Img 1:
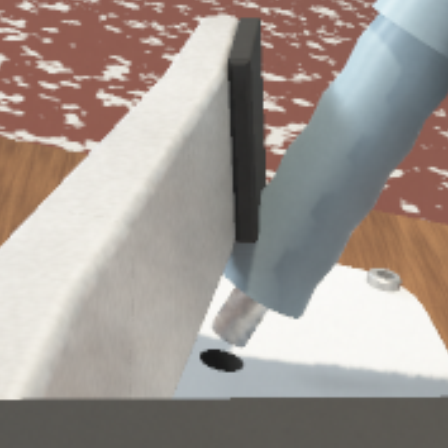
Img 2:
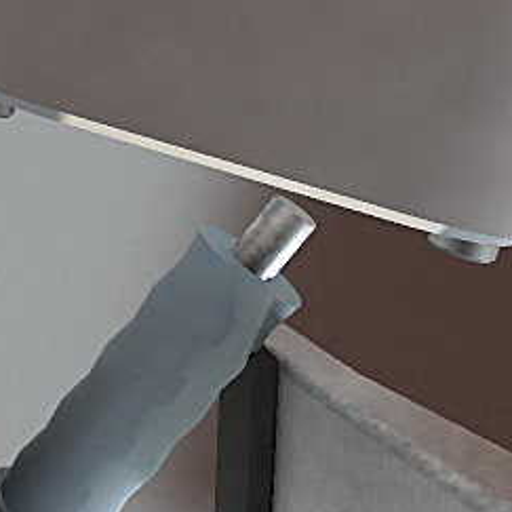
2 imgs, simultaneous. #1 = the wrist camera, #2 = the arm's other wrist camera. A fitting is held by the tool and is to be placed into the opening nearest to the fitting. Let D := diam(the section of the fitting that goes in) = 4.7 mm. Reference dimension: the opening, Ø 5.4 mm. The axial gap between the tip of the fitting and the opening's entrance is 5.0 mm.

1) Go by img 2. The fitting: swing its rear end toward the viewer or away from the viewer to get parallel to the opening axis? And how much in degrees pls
1° toward
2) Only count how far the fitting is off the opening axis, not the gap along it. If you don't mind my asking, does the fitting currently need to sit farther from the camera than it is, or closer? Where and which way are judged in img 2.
farther
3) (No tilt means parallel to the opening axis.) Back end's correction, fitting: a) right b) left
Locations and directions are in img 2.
a
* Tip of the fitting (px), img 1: (227, 335)
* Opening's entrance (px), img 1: (221, 360)
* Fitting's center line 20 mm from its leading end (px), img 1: (322, 190)
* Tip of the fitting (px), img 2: (296, 209)
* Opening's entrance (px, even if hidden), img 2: (302, 150)
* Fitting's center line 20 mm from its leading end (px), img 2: (165, 367)
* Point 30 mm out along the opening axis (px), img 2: (204, 433)
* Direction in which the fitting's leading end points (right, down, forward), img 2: [0.55, -0.76, -0.34]
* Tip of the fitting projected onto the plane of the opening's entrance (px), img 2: (314, 158)
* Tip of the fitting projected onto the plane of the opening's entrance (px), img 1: (217, 374)
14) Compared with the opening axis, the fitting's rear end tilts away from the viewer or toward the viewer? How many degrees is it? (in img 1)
7° away
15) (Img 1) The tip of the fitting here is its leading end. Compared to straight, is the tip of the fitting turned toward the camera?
Yes
